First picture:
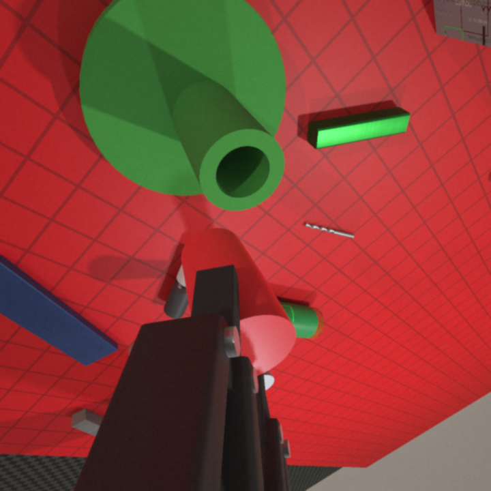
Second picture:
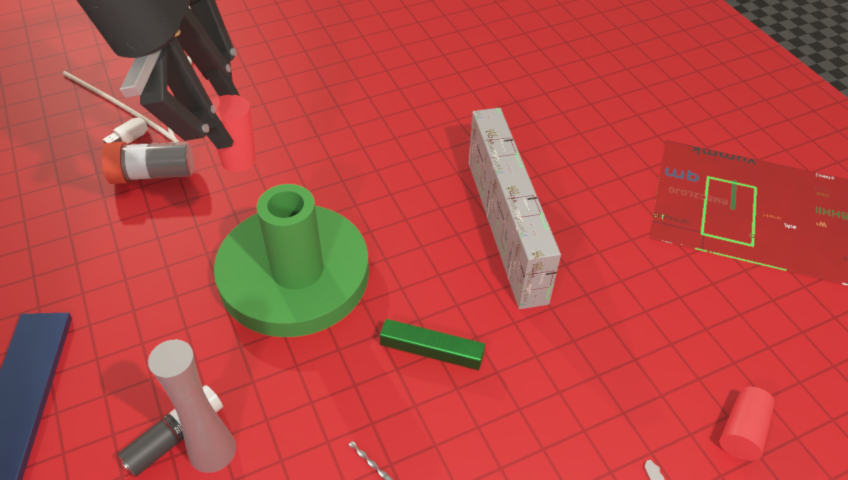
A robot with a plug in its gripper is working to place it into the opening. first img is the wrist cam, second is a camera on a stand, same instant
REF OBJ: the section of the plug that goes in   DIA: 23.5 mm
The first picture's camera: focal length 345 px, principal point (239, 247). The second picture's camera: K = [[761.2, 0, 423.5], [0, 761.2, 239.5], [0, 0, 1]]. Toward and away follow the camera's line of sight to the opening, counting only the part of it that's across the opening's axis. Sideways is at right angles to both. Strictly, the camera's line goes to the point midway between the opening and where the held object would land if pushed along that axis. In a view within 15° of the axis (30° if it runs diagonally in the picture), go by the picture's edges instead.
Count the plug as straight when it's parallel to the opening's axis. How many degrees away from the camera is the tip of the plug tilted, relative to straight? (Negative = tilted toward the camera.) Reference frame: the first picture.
3°
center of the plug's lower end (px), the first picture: (212, 254)
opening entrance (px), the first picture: (243, 173)
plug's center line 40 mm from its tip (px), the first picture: (249, 349)
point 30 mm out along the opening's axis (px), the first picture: (269, 212)
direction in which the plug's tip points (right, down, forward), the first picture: [-0.30, -0.58, 0.76]
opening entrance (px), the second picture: (285, 204)
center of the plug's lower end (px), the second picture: (238, 160)
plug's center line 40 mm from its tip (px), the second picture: (227, 108)
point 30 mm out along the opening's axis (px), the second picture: (279, 171)
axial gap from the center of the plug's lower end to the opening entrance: 38.1 mm
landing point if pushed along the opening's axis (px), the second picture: (248, 203)
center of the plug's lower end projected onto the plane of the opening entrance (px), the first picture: (189, 196)

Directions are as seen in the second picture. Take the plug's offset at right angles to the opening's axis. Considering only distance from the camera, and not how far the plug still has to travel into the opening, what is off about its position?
It is too far from the camera
